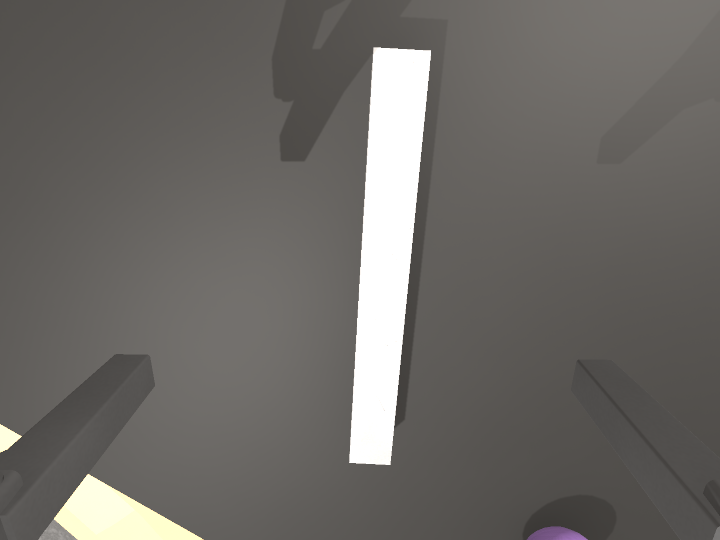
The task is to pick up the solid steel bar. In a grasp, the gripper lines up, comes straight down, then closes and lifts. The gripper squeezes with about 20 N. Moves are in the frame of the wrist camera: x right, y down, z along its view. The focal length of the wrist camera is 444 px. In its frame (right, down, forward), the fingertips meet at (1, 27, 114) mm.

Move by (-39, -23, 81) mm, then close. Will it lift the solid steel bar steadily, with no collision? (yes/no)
no

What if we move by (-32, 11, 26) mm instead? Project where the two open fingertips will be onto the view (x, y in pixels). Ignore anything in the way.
(89, 387) and (432, 391)

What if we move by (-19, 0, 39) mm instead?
(151, 345) and (464, 349)

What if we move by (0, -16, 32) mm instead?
(198, 300) and (526, 303)

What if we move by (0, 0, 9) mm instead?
(168, 363) and (557, 368)

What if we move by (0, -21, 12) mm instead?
(172, 288) and (552, 292)

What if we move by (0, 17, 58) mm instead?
(222, 381) and (501, 385)
